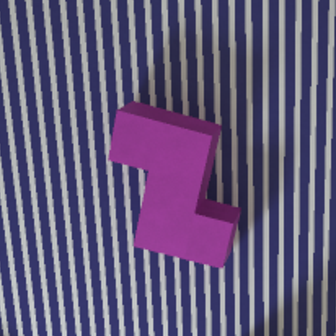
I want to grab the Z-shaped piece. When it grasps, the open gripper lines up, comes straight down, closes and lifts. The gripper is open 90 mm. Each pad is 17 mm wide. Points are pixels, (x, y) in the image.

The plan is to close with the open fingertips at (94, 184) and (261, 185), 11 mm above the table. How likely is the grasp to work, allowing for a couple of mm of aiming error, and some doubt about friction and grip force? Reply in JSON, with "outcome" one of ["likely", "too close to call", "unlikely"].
{"outcome": "likely"}
